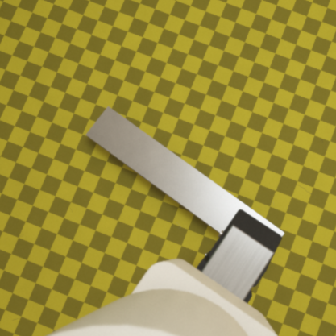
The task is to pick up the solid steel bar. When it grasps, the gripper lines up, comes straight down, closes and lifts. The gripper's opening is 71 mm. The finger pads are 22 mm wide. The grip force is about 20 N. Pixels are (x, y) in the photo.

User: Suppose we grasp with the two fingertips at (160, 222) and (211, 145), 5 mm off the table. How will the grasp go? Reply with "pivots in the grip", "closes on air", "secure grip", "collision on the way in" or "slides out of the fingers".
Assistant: secure grip
